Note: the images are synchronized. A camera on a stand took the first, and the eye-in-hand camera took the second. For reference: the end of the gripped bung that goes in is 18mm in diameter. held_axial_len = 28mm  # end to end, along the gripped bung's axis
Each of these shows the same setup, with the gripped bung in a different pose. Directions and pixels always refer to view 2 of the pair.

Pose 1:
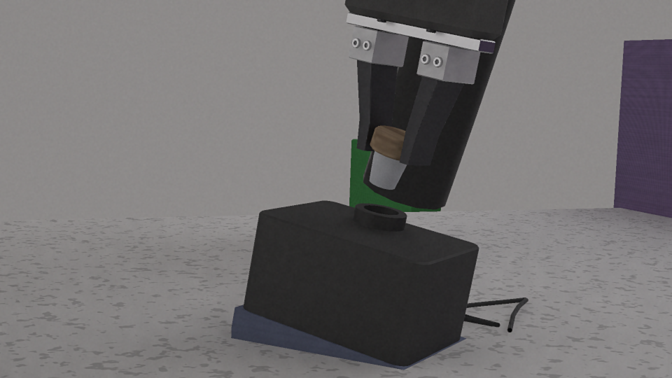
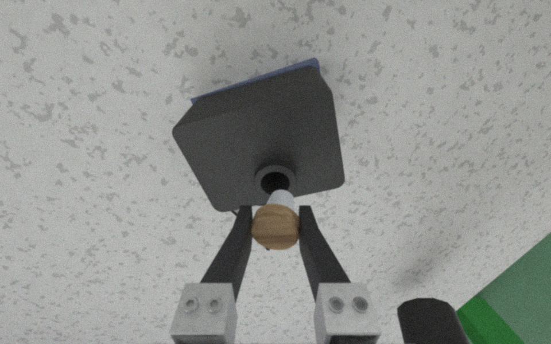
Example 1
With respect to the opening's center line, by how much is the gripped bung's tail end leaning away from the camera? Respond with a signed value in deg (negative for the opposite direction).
-0.4

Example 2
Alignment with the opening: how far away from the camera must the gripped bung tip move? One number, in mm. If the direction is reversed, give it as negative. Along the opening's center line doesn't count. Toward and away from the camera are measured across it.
-1.6
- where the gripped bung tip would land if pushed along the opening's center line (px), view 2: [281, 185]

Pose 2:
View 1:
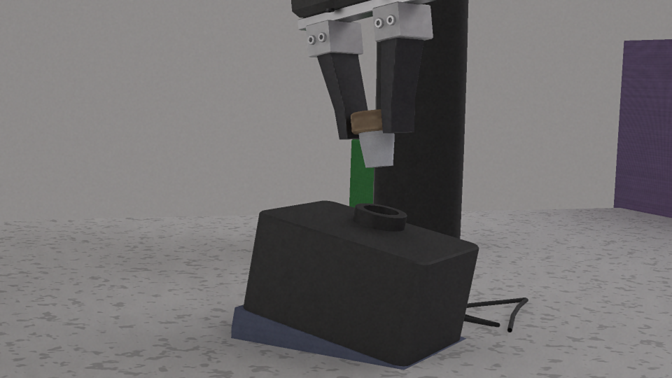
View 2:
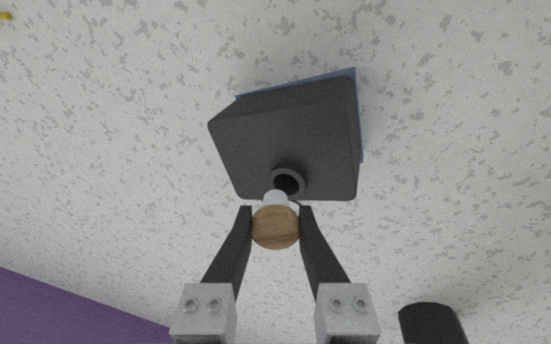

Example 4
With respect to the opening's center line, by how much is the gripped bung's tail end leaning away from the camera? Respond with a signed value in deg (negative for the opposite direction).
-8.7

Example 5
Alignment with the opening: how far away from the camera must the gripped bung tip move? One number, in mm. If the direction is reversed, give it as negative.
+7.3
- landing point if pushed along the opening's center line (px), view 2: [286, 176]

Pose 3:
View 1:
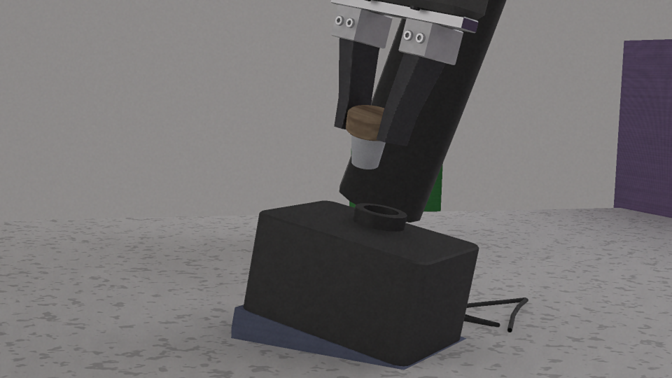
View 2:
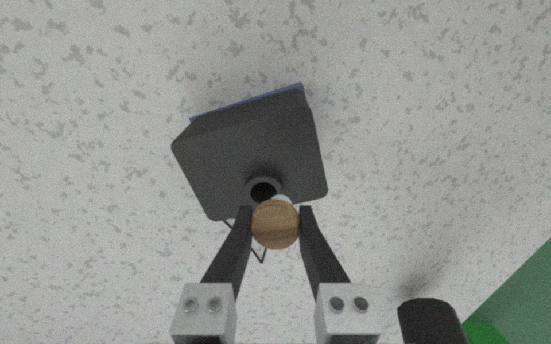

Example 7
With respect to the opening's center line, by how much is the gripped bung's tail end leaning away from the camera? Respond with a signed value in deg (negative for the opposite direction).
-11.6

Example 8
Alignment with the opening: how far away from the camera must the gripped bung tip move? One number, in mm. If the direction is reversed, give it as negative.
+6.9
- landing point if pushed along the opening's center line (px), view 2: [279, 185]

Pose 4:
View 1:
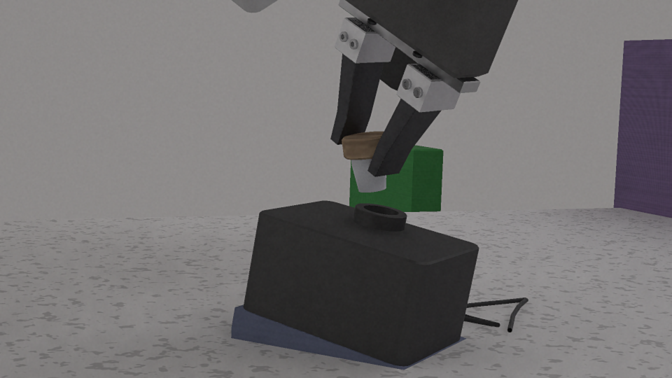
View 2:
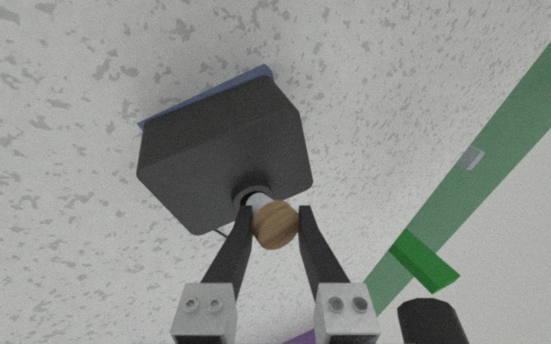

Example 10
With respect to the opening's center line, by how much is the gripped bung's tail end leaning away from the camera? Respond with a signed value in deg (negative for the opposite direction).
-10.0

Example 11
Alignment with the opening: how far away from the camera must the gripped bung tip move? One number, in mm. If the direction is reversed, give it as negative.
+10.5
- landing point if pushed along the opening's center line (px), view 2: [252, 190]

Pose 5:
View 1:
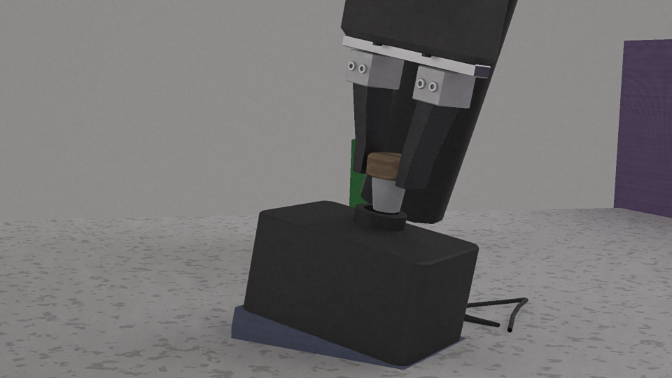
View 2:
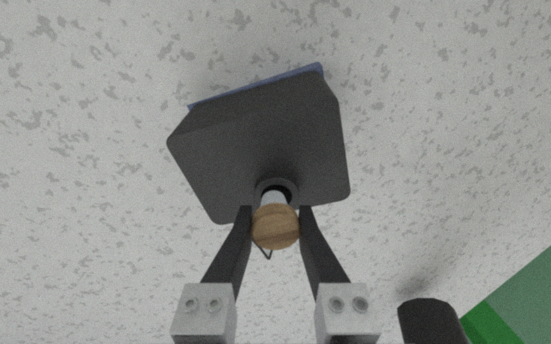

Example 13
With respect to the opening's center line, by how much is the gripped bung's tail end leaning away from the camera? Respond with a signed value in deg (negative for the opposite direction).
-3.7

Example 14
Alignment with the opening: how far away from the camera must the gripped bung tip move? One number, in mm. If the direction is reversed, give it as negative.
-1.7
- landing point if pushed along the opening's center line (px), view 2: [273, 199]
